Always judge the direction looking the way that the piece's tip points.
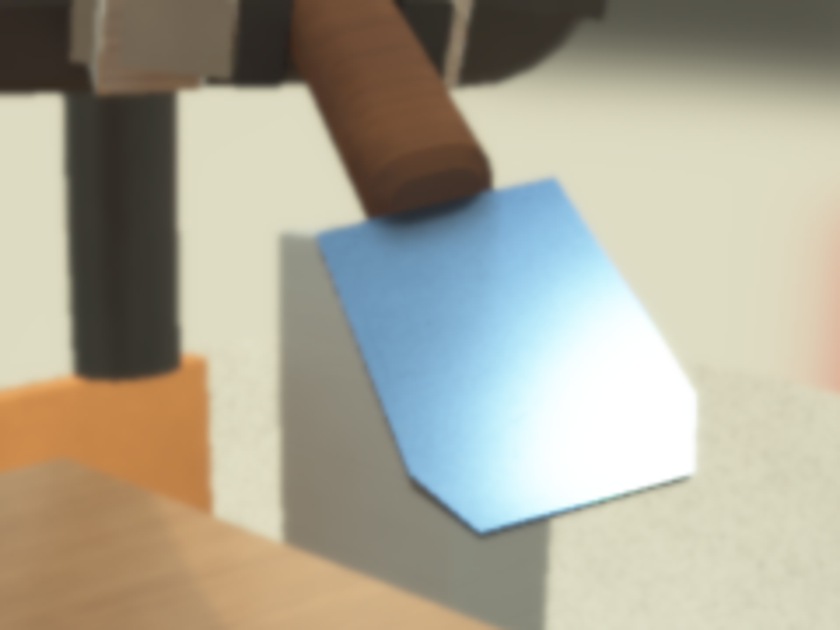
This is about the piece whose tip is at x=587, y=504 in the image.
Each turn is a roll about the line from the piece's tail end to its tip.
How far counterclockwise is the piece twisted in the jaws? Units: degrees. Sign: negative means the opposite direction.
-16
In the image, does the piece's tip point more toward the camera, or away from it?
toward
